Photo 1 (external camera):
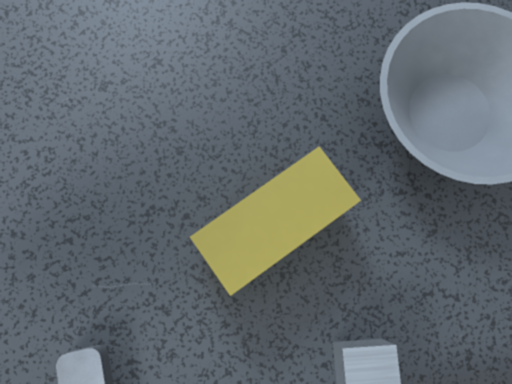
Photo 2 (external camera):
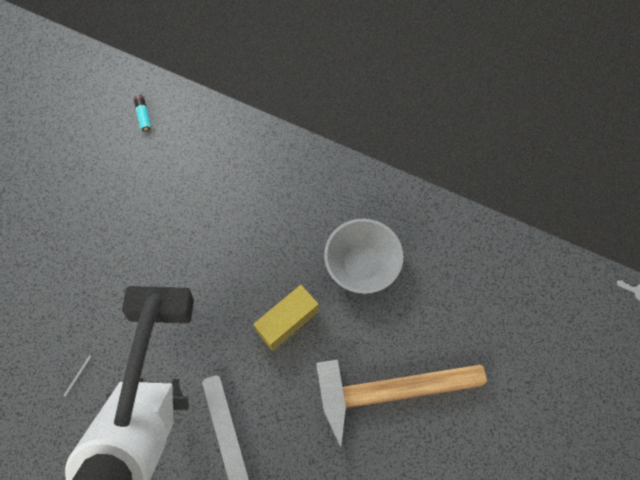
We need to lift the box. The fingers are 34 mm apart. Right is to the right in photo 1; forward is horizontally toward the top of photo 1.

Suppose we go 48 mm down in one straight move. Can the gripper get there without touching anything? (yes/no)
no
